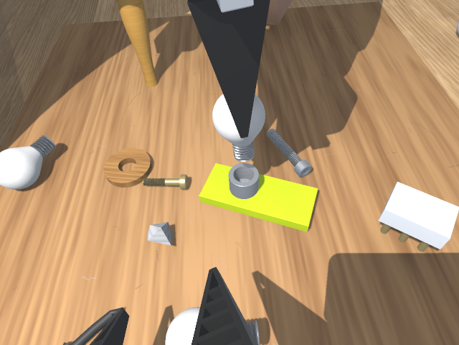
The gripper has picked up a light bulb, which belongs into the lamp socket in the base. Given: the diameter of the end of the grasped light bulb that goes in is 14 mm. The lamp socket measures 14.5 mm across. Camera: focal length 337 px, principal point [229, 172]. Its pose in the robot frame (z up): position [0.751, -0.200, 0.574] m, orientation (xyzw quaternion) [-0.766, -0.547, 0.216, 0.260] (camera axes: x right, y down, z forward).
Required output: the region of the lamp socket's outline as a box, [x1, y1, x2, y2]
[233, 166, 254, 182]
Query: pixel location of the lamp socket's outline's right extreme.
[254, 174]
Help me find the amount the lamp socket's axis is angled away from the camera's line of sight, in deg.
39°
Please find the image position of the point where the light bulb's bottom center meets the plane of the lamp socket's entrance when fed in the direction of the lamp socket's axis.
[244, 169]
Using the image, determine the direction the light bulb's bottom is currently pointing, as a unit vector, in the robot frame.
[0.12, 0.05, -0.99]
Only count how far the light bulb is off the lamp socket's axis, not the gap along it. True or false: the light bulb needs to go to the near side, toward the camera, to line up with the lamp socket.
True
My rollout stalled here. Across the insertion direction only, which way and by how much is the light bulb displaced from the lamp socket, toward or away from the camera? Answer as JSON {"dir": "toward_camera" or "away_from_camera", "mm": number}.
{"dir": "away_from_camera", "mm": 4.0}
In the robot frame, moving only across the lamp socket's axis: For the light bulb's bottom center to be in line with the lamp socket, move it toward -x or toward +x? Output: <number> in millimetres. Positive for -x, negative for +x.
-3.5
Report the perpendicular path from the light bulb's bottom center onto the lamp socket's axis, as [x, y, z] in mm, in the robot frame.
[3.5, -2.0, 0.0]
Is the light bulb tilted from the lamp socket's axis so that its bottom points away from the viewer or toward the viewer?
Toward
